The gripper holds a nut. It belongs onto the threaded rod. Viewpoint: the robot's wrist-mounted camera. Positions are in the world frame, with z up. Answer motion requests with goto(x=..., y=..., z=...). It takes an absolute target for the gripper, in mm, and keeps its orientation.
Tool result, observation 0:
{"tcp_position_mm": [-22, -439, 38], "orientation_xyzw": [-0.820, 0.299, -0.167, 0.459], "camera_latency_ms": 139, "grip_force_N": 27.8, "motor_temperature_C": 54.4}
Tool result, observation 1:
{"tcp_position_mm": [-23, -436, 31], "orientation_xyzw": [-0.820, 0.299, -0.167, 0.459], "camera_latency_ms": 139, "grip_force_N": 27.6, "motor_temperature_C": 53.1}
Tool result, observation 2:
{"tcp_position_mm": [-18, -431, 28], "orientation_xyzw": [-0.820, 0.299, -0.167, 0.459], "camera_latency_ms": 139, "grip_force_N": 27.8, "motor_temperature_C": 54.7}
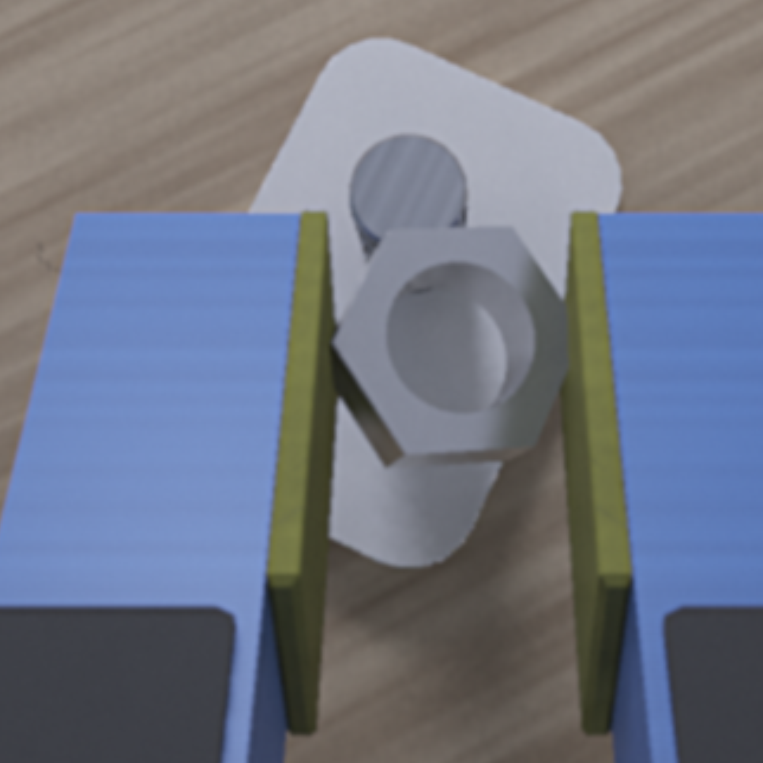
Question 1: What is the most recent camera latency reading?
139 ms

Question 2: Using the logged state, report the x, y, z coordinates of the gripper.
[-18, -431, 28]
